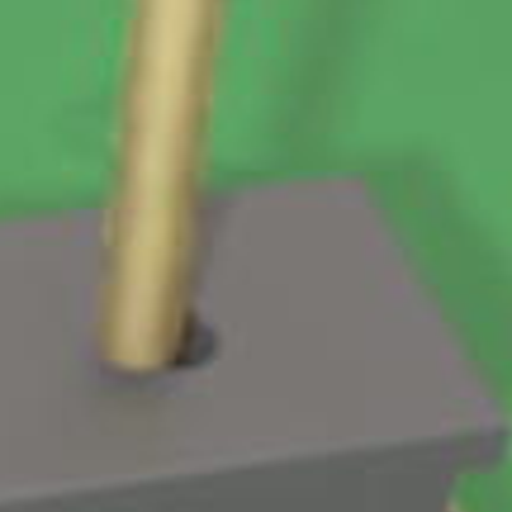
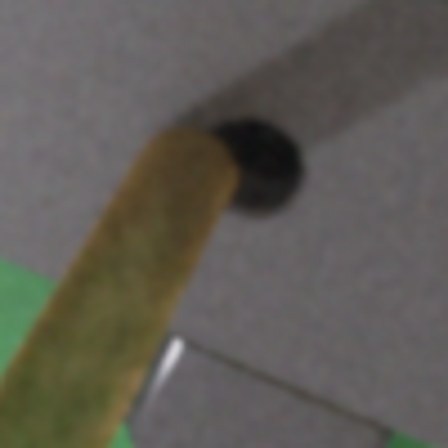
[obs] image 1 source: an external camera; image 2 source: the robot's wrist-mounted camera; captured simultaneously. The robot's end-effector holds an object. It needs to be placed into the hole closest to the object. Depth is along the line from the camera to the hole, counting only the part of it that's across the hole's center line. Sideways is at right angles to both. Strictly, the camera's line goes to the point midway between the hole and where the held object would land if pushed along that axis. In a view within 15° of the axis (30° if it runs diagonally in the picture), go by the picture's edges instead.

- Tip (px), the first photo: (136, 343)
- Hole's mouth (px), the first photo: (172, 335)
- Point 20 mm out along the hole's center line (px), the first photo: (196, 177)
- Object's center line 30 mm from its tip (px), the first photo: (167, 76)
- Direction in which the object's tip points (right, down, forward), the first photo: [0.00, 0.84, 0.54]
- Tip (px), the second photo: (185, 173)
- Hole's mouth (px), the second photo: (251, 168)
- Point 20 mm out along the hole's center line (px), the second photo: (178, 300)
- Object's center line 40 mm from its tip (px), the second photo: (44, 430)
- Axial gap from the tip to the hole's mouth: 1.5 mm
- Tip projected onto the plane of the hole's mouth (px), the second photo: (190, 164)
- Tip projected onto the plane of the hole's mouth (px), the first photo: (134, 355)

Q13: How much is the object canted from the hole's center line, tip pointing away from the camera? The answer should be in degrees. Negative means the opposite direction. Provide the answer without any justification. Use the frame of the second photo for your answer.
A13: +7

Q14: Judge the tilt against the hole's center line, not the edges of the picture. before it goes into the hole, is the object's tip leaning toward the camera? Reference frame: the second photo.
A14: no

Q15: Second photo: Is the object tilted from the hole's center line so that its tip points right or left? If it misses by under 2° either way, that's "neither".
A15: neither

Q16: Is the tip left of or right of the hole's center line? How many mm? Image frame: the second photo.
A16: Left, 4.4 mm
